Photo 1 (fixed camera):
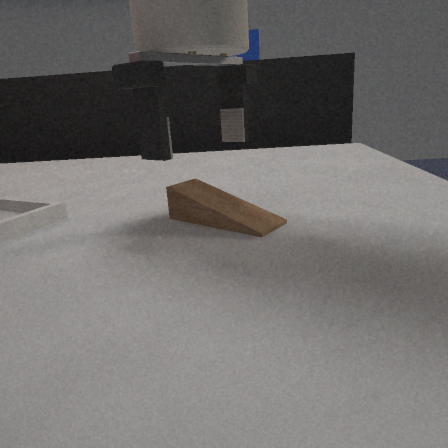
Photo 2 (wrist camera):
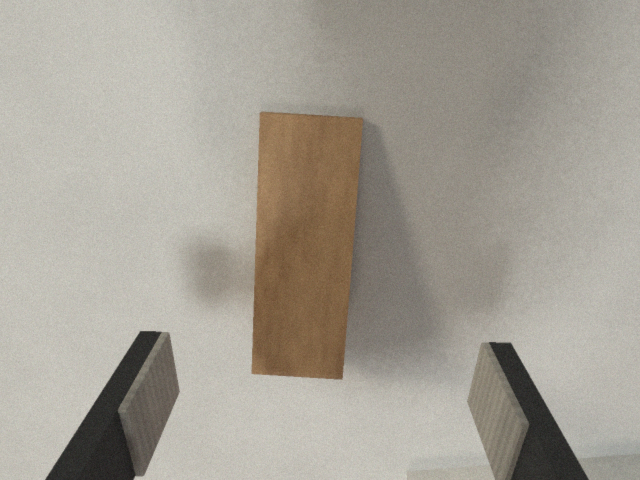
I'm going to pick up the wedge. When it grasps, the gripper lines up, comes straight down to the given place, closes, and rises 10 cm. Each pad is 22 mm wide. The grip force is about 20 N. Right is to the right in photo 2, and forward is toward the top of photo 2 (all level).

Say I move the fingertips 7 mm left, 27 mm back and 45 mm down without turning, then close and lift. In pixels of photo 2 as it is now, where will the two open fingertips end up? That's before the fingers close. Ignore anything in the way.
(205, 335) and (410, 341)

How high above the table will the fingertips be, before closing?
12 mm

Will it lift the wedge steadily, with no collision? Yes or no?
Yes
